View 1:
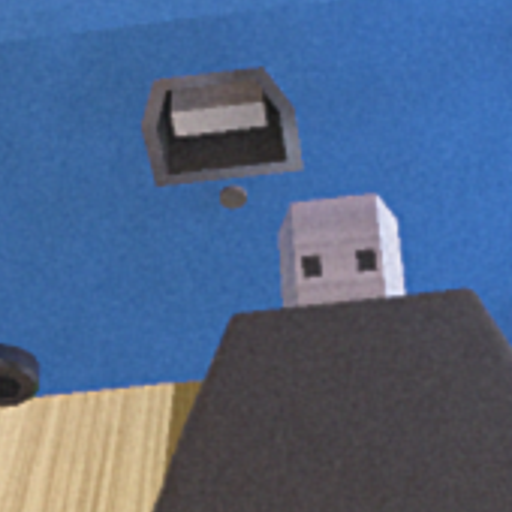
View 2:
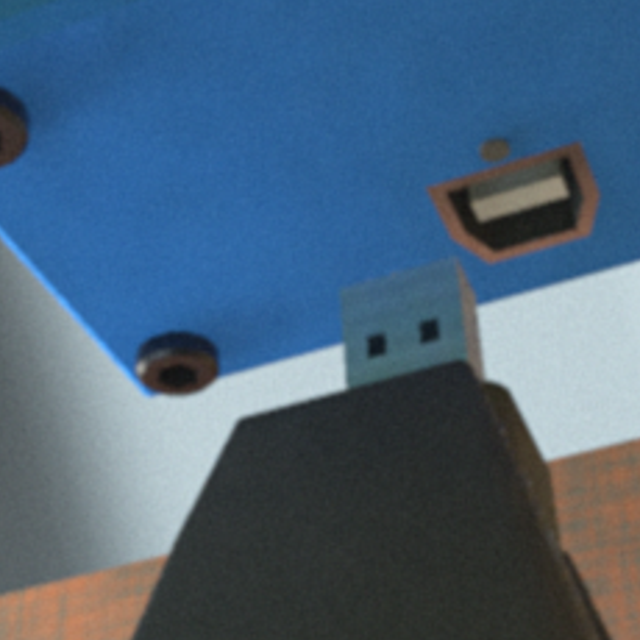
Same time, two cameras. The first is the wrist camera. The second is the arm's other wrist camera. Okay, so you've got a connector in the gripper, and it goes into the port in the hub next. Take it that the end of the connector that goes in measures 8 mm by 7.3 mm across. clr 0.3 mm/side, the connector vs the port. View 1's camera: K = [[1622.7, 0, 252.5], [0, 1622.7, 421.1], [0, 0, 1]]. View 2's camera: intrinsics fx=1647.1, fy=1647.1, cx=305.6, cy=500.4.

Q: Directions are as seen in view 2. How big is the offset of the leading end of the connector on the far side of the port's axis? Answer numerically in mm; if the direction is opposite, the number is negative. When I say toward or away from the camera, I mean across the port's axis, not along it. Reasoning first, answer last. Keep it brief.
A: View 2: leading end at (414, 302), port at (521, 208)
View 1: leading end at (337, 230), port at (219, 127)
Let g be the gap along the axis, d the offset away from view 2's camera, and s the offset to the right in view 2
s ≈ -8.0 mm
In view 2 it looks 4.8 mm out along the axis: 0.78 g + 0.62 d + 0.03 s = 4.8
In view 1 it looks 7.1 mm out along the axis: 0.69 g - 0.73 d - 0.06 s = 7.1
Solving: g = 7.8 mm, d = -1.7 mm
=> -1.7
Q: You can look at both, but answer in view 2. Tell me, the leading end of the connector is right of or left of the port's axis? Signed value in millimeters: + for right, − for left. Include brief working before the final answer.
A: Leading end at (414, 302), port at (521, 208)
Gap along the axis ≈ 7.9 mm
Pushed straight in, it lands at (403, 210)
Its miss has a component of 116.5 px left
Scale that way ≈ 14.53 px/mm
Offset = 116.5 / 14.53 = 8.0 mm
=> -8.0
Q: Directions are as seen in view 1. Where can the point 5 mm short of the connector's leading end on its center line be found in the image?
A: (342, 289)
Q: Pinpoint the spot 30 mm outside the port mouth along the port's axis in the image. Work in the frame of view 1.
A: (228, 483)
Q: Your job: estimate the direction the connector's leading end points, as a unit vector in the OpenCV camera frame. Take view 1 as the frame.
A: [-0.04, -0.84, 0.54]
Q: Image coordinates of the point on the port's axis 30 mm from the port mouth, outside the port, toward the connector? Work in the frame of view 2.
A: (584, 594)
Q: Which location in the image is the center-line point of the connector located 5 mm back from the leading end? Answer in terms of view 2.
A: (420, 361)
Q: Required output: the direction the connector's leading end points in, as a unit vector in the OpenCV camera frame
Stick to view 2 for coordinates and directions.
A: [-0.04, -0.84, 0.54]
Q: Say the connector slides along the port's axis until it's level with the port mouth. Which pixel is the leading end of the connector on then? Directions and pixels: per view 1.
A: (330, 149)
